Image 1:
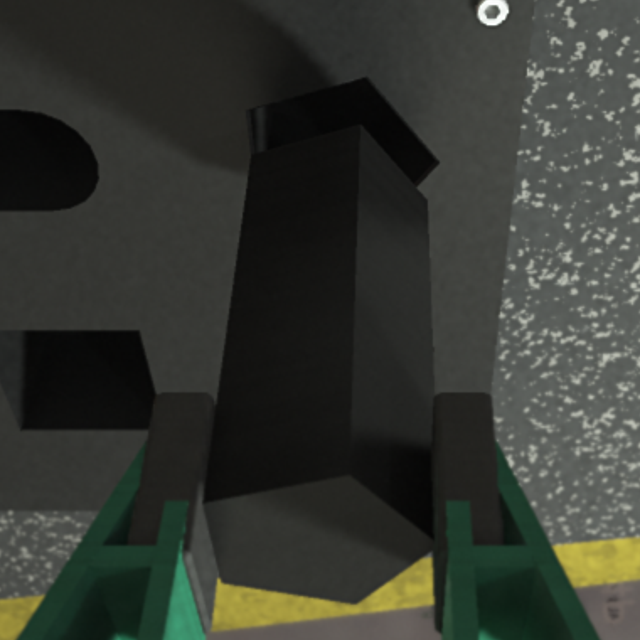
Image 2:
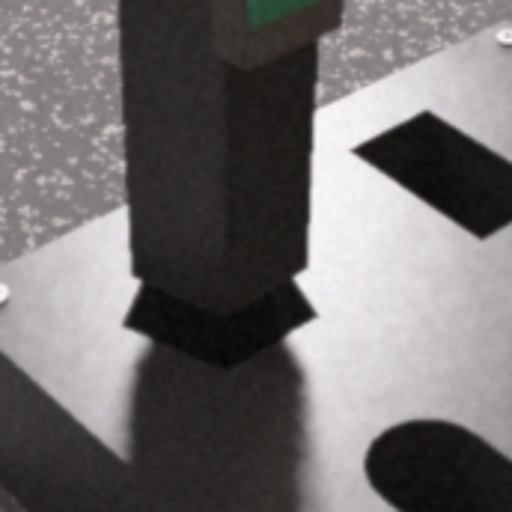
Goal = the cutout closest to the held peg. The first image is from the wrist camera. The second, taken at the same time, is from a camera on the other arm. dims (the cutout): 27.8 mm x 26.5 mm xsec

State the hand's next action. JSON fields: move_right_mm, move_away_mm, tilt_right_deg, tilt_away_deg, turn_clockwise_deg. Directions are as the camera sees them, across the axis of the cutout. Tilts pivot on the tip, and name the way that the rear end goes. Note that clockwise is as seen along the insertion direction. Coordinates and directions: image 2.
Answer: {"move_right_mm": 0.1, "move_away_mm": 0.2, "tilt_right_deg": 0, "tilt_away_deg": 0, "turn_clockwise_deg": 0}
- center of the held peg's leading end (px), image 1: (333, 200)
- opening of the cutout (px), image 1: (336, 162)
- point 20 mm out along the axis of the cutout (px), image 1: (331, 254)
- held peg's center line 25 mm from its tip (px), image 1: (326, 328)
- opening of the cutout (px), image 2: (219, 300)
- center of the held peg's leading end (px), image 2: (218, 254)
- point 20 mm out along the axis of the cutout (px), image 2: (218, 191)
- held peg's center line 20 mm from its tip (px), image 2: (218, 141)
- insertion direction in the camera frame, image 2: [-0.06, 0.77, 0.64]
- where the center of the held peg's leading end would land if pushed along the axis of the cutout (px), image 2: (218, 300)
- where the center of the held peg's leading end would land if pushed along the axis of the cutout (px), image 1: (335, 161)
